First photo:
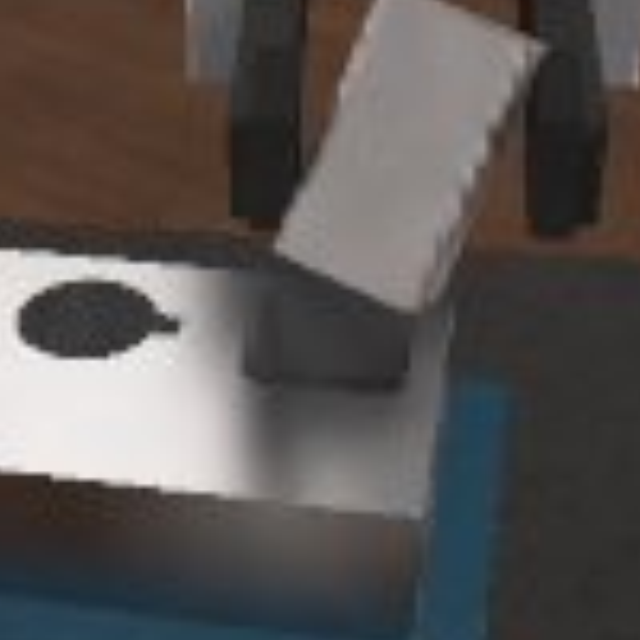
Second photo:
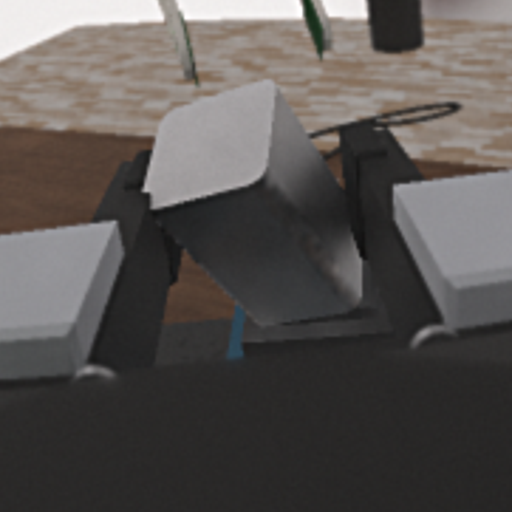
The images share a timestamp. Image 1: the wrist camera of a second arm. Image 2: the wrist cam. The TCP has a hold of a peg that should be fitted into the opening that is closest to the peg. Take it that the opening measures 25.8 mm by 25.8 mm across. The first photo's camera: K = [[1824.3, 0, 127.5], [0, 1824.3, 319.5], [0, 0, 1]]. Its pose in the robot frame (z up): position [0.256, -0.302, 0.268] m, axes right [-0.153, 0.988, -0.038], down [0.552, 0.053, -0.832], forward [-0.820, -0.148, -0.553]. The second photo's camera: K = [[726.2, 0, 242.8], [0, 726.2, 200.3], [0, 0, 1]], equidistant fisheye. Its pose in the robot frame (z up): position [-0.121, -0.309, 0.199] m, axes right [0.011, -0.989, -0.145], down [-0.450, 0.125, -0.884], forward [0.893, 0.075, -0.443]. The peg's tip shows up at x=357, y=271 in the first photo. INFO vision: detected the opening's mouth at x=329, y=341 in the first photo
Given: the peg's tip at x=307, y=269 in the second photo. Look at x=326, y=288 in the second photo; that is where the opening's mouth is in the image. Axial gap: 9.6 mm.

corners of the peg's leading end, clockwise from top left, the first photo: x=266, y=248, x=302, y=230, x=442, y=293, x=417, y=317
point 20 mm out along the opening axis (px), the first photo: x=332, y=232
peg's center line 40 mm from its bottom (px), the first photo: x=460, y=32
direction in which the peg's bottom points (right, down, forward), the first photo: [-0.36, 0.90, 0.26]
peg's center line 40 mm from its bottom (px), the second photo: x=216, y=152
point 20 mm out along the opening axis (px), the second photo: x=318, y=211
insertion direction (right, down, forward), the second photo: [0.15, 0.88, 0.44]
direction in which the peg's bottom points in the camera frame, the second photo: [0.47, 0.59, 0.66]
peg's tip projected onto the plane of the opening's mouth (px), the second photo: x=312, y=304
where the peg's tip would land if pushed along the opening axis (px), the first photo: x=355, y=322

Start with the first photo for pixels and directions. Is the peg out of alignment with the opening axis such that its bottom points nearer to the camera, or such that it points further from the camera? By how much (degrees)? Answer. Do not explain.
nearer, 19.9 degrees

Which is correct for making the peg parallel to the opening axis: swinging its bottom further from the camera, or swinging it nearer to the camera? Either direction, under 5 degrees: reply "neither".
further

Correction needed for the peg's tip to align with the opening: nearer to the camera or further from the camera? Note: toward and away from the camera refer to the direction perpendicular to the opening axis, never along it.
nearer

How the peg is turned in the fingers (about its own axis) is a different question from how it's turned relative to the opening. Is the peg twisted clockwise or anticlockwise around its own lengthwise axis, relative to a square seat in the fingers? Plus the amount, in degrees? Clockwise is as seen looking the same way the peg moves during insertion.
clockwise, 10.9 degrees

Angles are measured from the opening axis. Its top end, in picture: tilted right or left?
right

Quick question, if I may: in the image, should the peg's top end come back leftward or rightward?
It should come back 20.8° leftward.

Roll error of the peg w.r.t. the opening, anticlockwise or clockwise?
clockwise

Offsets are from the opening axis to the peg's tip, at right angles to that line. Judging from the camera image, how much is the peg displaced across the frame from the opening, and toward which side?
4.0 mm toward the right

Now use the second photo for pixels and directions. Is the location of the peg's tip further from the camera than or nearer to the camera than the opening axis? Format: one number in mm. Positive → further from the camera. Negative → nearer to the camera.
-6.0

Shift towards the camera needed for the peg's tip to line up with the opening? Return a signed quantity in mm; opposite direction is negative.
-6.0

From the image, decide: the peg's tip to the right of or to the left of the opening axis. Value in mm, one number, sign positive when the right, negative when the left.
-3.6

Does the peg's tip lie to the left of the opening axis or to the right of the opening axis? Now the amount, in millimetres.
left, 3.6 mm
